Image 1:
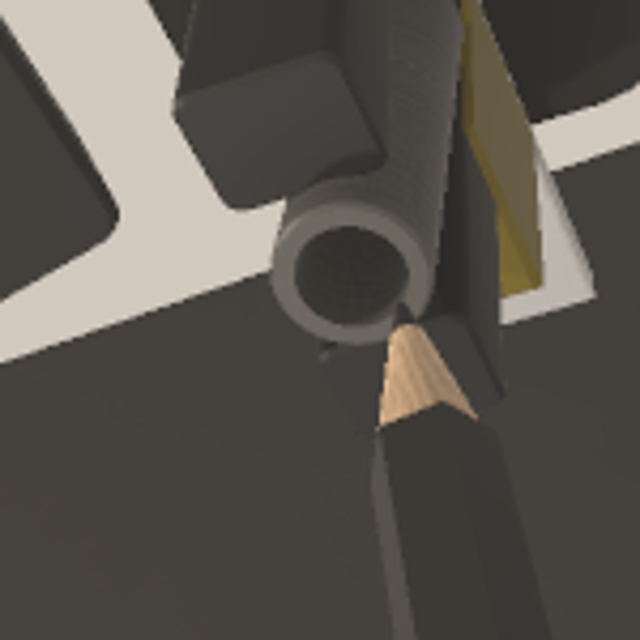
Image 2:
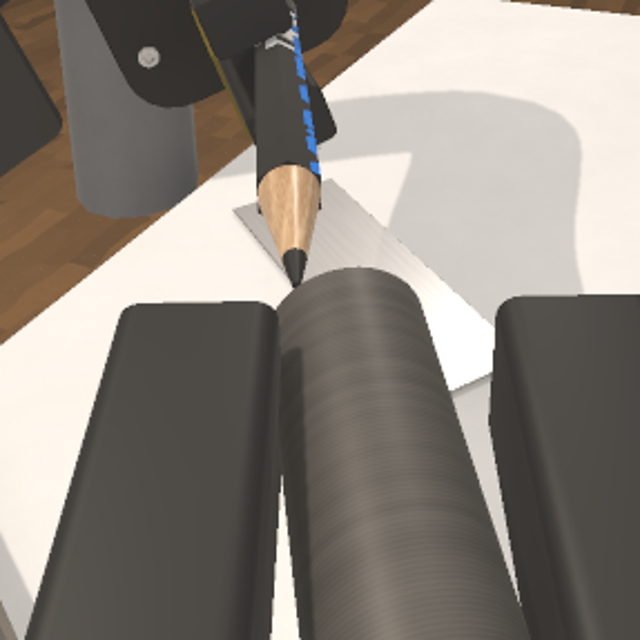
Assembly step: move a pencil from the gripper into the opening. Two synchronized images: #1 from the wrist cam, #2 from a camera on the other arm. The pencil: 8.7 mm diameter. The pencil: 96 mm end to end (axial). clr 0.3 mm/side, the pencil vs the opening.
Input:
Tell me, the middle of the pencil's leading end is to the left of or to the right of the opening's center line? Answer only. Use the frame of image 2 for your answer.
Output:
left
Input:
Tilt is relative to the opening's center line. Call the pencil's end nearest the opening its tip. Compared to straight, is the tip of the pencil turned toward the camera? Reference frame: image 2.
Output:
Yes
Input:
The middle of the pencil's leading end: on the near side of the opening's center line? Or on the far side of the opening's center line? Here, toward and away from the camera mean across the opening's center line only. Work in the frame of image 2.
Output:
far side
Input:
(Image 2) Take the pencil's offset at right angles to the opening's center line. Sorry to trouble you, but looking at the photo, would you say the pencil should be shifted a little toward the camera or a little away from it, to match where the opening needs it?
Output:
toward
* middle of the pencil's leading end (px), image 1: [401, 306]
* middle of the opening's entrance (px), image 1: [351, 277]
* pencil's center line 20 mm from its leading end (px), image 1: [435, 467]
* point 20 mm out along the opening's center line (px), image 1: [324, 420]
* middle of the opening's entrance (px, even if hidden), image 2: [345, 326]
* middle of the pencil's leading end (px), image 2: [296, 285]
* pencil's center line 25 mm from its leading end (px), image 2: [287, 171]
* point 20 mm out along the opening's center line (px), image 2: [313, 181]
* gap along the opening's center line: 12 mm
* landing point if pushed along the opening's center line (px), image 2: [313, 388]
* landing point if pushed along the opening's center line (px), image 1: [413, 225]
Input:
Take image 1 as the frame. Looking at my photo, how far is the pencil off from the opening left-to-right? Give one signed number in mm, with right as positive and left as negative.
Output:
+4 mm
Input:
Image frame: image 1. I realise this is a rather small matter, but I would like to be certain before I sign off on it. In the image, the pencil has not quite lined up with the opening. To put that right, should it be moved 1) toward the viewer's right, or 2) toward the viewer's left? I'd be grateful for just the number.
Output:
2
